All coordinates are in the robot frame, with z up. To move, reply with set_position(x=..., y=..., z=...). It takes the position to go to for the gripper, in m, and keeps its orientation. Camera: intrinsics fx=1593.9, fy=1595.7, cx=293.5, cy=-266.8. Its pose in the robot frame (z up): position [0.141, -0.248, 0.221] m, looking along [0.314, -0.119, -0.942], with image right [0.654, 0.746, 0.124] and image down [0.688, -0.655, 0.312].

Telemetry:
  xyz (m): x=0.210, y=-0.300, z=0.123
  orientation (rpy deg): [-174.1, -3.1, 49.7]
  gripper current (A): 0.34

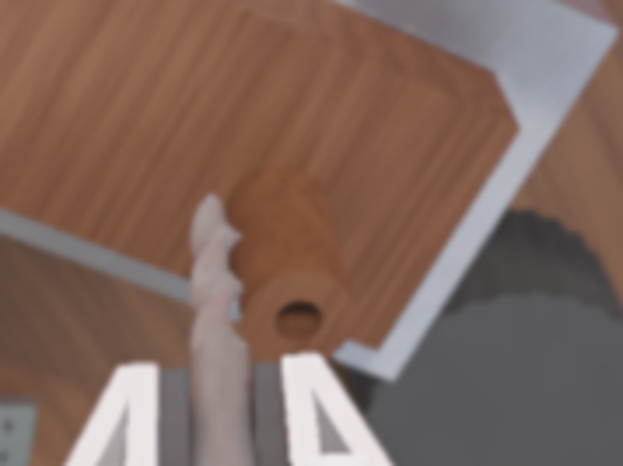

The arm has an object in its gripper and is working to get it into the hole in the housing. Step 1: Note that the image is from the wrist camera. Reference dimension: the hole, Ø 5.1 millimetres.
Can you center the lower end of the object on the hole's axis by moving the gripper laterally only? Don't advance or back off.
set_position(x=0.227, y=-0.303, z=0.123)
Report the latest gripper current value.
0.34 A
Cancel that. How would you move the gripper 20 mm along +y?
set_position(x=0.210, y=-0.280, z=0.123)
